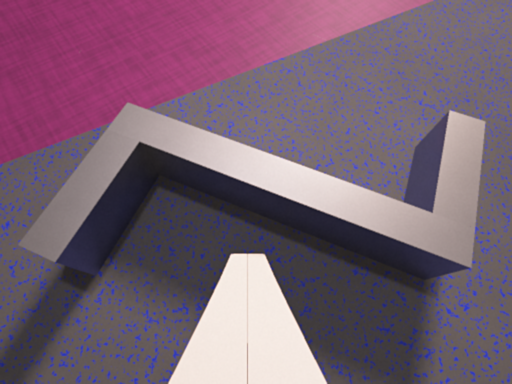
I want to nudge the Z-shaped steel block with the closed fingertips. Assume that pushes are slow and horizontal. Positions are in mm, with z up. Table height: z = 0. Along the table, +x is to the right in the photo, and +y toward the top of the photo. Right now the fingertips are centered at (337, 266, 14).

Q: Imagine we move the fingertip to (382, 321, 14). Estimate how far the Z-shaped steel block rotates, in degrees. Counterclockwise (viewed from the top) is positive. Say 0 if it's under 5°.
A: 19
